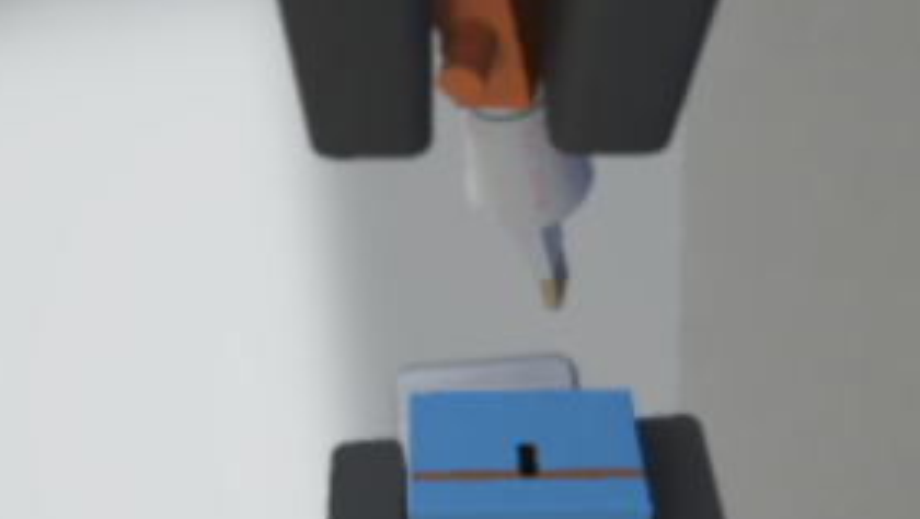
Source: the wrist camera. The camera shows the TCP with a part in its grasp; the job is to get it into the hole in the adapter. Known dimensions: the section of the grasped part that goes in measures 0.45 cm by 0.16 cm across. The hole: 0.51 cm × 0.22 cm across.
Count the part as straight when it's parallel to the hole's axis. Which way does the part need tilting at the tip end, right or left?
Left

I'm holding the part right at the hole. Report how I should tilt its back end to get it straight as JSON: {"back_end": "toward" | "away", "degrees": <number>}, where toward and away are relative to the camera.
{"back_end": "away", "degrees": 16}

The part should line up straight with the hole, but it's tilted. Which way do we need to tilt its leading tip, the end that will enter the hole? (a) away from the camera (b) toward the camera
b

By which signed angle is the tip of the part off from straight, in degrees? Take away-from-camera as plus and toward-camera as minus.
+16°

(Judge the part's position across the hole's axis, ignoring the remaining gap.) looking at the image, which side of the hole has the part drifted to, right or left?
right

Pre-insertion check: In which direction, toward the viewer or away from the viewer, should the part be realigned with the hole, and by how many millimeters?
Toward the viewer, 1.1 mm

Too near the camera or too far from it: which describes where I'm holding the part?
Too far from it.

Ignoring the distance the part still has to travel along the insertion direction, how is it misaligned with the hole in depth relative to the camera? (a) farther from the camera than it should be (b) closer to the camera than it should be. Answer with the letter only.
a

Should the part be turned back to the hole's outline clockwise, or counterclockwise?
counterclockwise
